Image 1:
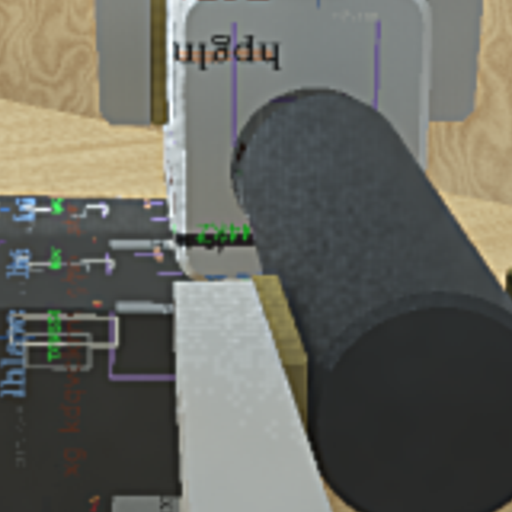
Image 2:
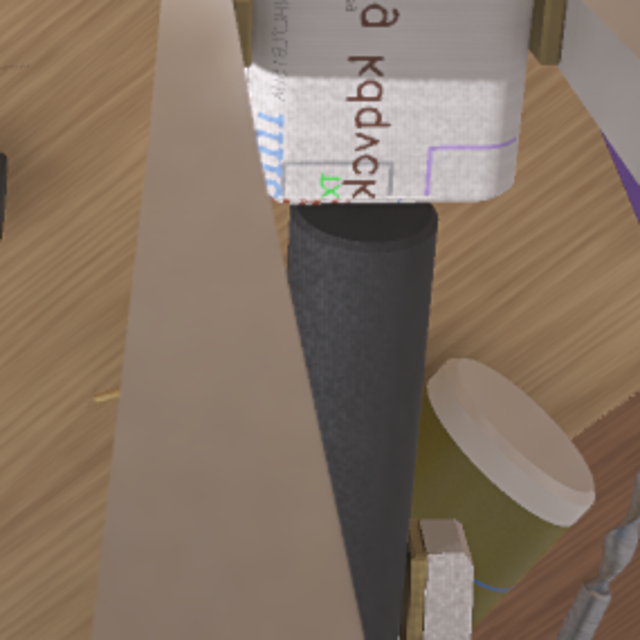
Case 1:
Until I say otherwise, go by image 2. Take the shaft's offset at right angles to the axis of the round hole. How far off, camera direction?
2.1 mm too close to the camera.

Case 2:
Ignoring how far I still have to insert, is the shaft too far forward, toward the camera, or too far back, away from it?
It's too far forward.

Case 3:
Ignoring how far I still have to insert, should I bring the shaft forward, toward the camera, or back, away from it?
I should bring it back.
